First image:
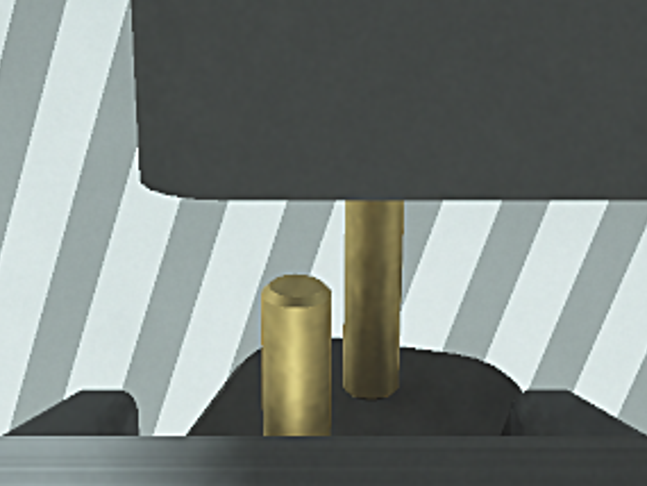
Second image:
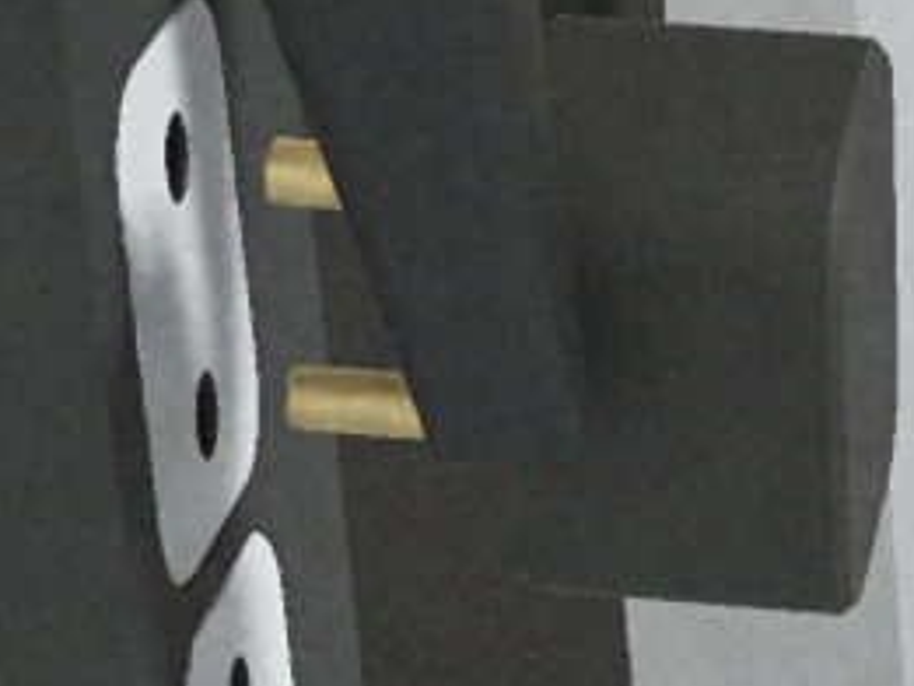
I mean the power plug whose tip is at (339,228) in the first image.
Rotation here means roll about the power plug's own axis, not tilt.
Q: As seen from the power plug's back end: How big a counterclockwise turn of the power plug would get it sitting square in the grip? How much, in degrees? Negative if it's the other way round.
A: -17
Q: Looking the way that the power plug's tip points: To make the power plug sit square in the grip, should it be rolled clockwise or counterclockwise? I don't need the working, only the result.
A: Clockwise
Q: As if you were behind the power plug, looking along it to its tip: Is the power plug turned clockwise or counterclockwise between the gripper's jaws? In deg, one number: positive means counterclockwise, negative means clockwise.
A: 17
